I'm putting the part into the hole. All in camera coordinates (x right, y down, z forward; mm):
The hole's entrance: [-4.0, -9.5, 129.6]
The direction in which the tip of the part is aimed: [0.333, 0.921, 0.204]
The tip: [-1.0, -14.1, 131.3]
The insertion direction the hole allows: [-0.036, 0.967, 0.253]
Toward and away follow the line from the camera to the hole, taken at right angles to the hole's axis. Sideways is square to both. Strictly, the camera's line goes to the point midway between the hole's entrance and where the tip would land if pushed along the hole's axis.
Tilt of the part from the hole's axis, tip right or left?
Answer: Right
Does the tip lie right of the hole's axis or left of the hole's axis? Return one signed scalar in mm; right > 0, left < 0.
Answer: 2.9
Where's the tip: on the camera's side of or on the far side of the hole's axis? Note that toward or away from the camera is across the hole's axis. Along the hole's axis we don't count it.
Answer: Far side
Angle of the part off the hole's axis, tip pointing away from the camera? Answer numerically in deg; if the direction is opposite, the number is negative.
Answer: -2
